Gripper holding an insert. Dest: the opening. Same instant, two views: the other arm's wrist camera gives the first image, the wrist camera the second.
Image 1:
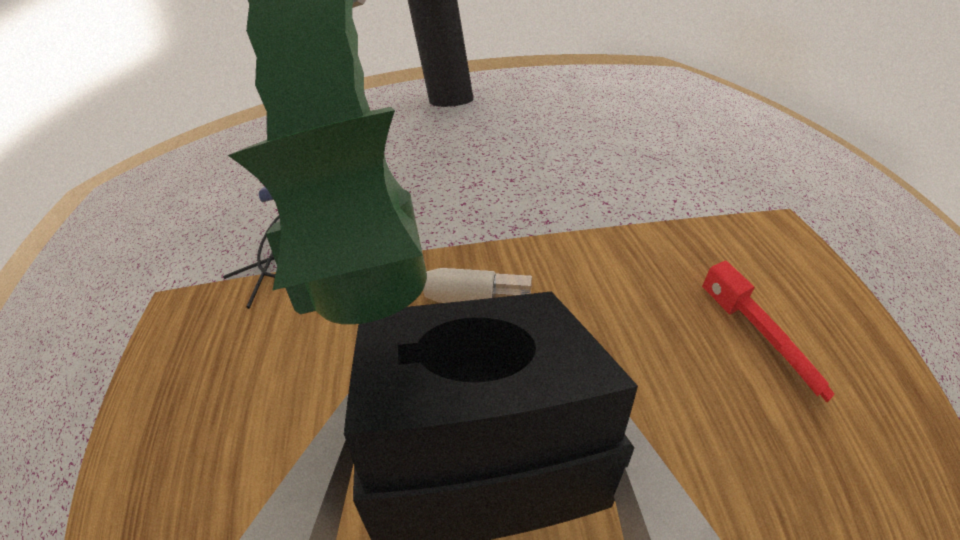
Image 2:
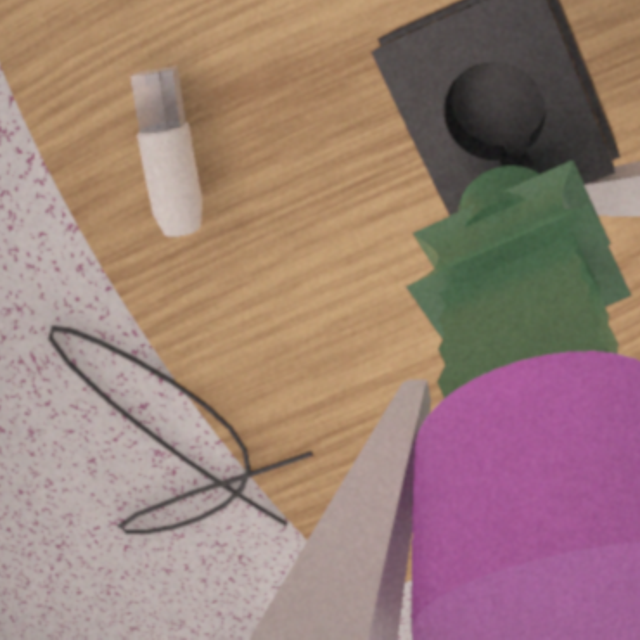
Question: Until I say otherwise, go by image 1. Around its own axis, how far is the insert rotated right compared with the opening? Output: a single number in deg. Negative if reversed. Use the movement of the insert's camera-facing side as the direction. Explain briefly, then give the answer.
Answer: Across its tip, its midline runs from (310, 305) to (433, 277)
Matched to the opening, that would run from (310, 304) to (433, 277)
So it's rolled about 2° right
So: +2

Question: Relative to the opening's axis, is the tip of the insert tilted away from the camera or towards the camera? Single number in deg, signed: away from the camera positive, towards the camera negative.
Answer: +6

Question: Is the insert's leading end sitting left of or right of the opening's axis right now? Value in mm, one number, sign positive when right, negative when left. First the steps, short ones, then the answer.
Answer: Tip at (370, 291), opening at (475, 345)
Gap along the axis ≈ 9.4 mm
Pushed straight in, it lands at (379, 346)
Its miss has a component of 96.8 px left
Scale that way ≈ 6.5 px/mm
Offset = 96.8 / 6.5 = 14.9 mm
So: -14.9

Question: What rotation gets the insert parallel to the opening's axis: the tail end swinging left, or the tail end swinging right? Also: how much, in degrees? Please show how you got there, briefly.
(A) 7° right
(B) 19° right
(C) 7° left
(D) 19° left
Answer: Tip at (370, 291)
30 mm back along its center line: (319, 79)
If it were straight, that would be at (353, 76)
The difference has a component of 29.2 px left
At about 7.7 px/mm, that's 29.2 / 7.7 = 3.8 mm
Its tail end leans asin(3.8 / 30) = 7° that way, so its tip points right
So: A
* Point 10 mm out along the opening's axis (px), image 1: (474, 285)
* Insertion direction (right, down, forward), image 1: [0.02, 0.93, 0.36]
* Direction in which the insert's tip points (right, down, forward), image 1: [0.12, 0.88, 0.46]
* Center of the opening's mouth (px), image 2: (494, 112)
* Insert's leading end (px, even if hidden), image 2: (509, 210)
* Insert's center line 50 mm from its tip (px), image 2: (542, 427)
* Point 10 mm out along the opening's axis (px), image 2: (488, 127)
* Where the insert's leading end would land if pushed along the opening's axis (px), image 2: (512, 190)
